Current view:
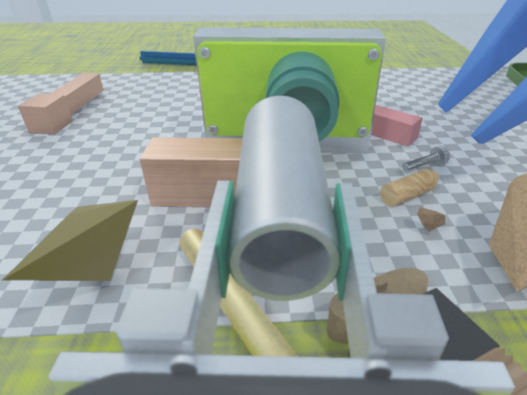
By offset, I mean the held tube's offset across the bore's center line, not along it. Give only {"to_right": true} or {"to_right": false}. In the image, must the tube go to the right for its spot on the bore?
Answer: {"to_right": true}
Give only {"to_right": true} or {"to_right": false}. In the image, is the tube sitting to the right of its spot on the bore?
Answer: {"to_right": false}
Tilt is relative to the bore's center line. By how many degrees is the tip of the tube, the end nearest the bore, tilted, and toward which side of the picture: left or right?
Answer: 2° to the left
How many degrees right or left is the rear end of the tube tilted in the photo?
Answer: 2° right.
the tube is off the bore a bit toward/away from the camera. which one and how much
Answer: toward, 17.9 mm
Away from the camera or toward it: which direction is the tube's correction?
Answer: Away from the camera.
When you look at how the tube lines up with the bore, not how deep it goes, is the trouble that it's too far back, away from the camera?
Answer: No
